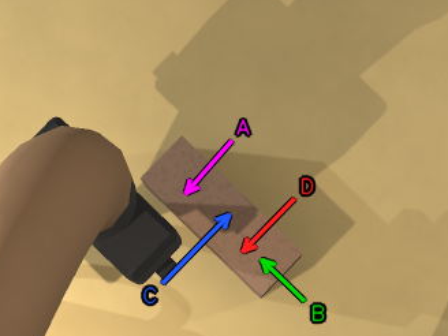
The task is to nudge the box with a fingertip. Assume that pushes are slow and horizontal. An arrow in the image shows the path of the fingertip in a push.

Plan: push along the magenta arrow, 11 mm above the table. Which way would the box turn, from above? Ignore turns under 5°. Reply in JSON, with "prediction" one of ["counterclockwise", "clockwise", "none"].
{"prediction": "counterclockwise"}
